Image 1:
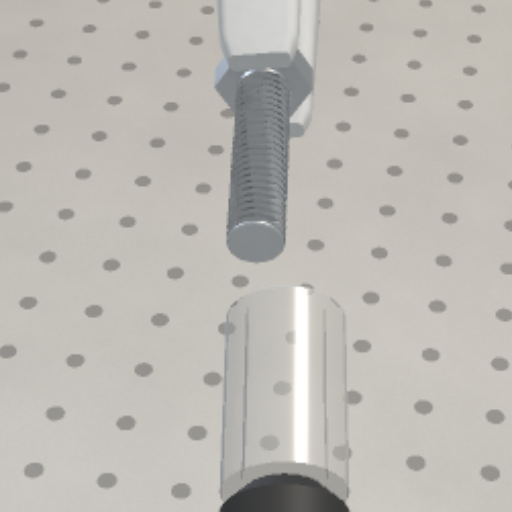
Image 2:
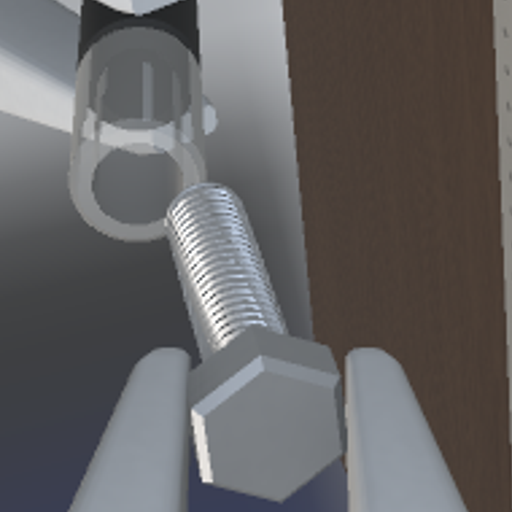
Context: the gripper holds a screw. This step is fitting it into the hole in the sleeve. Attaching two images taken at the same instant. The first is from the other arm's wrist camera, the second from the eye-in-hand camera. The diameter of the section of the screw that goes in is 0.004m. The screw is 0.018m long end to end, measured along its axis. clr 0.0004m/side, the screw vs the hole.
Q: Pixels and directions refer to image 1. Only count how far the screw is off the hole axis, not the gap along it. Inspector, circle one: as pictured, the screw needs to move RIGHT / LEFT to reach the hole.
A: Right

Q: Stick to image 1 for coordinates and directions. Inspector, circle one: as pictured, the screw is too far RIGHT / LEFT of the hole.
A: Left

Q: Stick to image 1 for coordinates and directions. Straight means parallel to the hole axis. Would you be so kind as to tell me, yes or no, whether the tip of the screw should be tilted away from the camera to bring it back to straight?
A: Yes

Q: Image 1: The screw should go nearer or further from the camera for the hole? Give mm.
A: Nearer, 4 mm.

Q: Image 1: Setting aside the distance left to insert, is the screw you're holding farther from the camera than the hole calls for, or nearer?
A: Farther

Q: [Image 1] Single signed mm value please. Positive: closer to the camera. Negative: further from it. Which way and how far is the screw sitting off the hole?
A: -4
